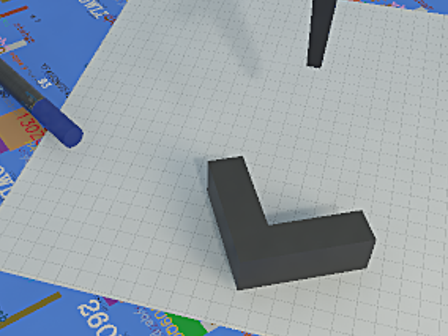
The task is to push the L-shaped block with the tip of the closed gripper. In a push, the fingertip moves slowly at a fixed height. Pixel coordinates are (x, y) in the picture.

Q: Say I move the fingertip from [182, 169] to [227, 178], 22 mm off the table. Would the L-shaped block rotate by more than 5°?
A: Yes.
